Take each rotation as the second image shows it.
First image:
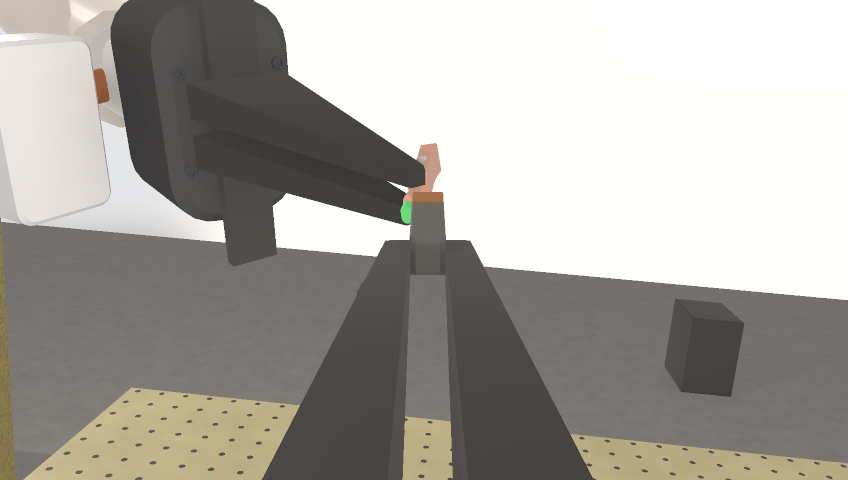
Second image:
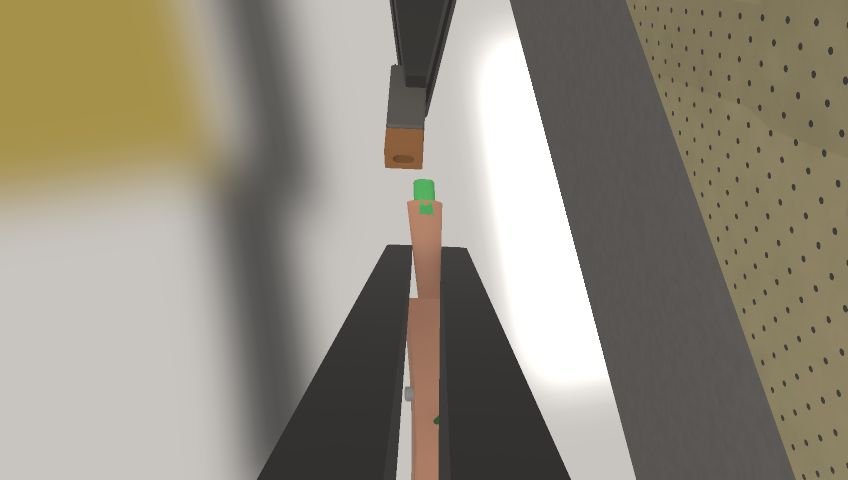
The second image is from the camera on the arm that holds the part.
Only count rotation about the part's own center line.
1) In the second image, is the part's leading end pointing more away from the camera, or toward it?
away
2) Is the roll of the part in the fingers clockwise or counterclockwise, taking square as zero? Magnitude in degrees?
10° clockwise
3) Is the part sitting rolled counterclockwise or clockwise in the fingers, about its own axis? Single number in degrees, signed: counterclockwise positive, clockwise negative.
-10
